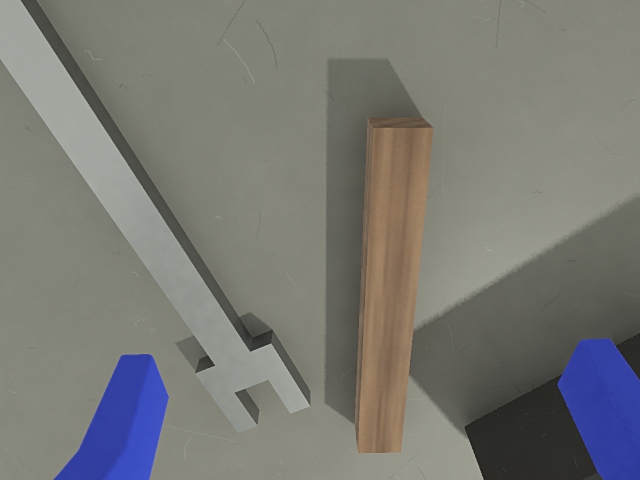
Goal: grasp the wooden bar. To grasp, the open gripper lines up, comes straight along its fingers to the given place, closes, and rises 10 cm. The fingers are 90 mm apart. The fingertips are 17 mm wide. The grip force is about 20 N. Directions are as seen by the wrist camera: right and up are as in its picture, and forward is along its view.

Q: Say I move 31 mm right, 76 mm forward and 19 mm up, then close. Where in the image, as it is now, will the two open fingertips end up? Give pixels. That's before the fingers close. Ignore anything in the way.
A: (310, 270) and (549, 262)

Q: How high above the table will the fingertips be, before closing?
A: 8 mm

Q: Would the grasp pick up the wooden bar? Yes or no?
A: Yes

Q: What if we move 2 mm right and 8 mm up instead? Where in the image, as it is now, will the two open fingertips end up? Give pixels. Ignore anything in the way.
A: (168, 339) and (575, 326)

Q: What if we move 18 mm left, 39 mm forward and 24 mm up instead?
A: (142, 260) and (443, 251)

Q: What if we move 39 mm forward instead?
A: (204, 341) and (504, 331)

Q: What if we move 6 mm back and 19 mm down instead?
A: (152, 475) and (580, 460)

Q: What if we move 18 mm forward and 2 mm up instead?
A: (183, 351) and (532, 339)
